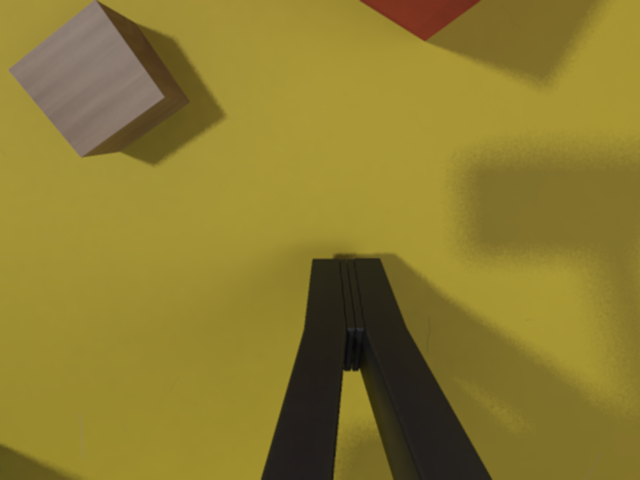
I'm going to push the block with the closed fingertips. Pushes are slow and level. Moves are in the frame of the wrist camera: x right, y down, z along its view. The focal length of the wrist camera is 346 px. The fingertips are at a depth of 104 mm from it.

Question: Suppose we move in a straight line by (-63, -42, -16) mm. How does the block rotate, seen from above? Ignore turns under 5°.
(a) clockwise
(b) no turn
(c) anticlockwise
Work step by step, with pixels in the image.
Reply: The push goes from (345, 279) to (105, 124).
In the image, it goes mostly left.
The center of mass is at (109, 87).
The push's line passes below the center of mass.
Pushing left, below the center of mass, turns it clockwise.
Answer: a

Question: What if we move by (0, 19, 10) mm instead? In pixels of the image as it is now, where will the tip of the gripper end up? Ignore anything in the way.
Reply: (342, 334)

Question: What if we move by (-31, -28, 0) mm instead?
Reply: (241, 185)
